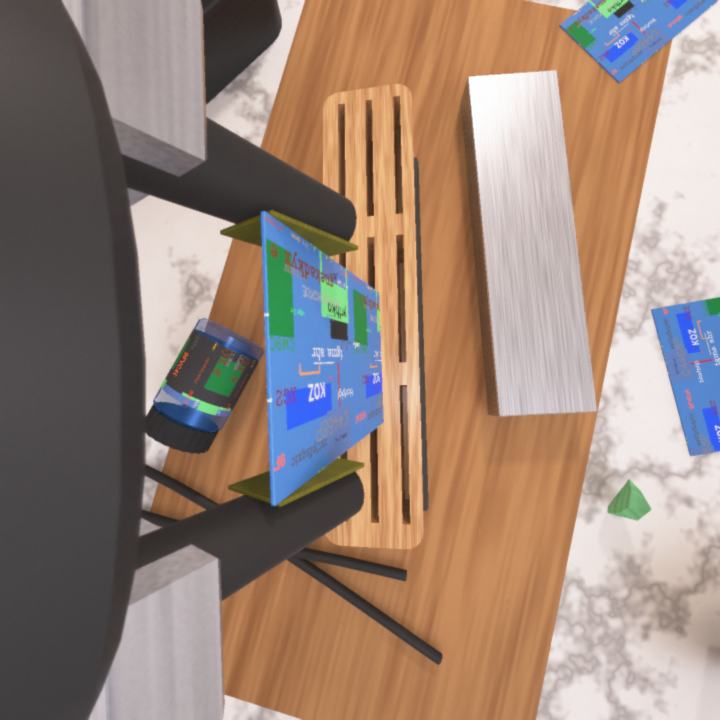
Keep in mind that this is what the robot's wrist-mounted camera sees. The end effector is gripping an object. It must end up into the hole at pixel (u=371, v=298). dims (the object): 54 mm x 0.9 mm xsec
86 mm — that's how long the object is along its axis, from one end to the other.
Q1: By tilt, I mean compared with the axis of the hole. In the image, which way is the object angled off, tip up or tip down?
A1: Tip up

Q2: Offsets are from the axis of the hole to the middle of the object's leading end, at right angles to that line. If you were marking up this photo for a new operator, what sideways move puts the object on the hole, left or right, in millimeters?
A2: Left, 4.2 mm

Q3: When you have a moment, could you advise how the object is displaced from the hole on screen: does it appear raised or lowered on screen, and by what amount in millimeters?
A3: Lowered, 26.2 mm

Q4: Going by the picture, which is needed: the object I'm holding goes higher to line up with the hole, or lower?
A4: higher

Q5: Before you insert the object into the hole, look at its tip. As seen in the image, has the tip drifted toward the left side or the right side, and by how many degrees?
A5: The right side, 8 degrees
